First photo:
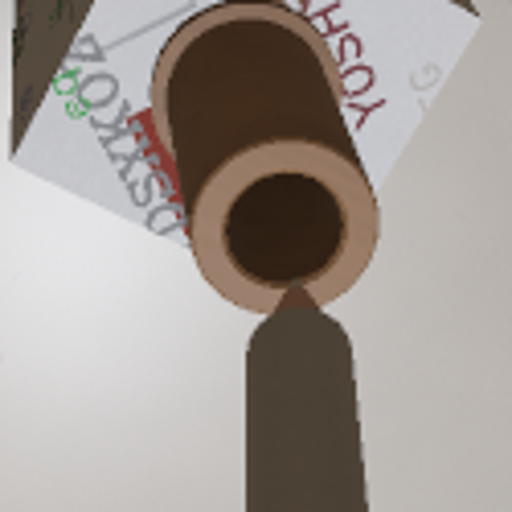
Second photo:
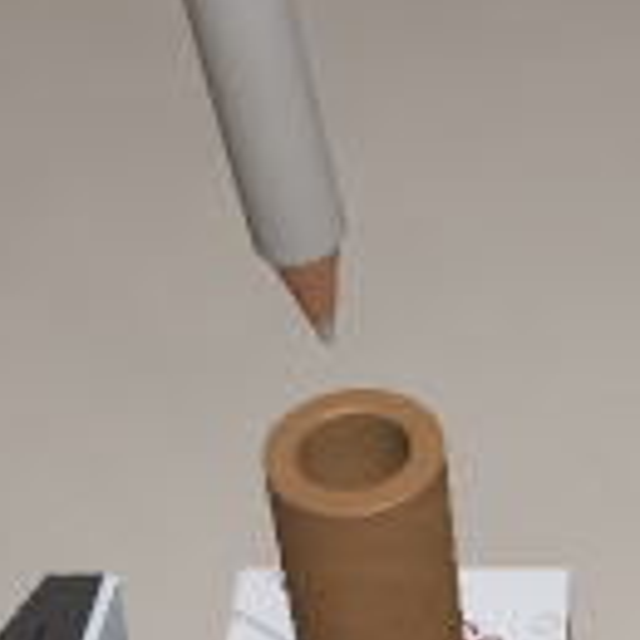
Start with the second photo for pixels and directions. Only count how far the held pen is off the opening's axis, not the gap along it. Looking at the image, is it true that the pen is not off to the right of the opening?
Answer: Yes
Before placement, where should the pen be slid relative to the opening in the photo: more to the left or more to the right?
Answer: It should be slid more to the right.
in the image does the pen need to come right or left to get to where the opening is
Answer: right
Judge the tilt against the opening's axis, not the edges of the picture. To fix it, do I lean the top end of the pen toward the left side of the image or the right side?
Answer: Right side
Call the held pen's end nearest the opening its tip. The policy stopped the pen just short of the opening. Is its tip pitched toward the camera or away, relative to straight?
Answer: Its tip is pitched away from the camera.
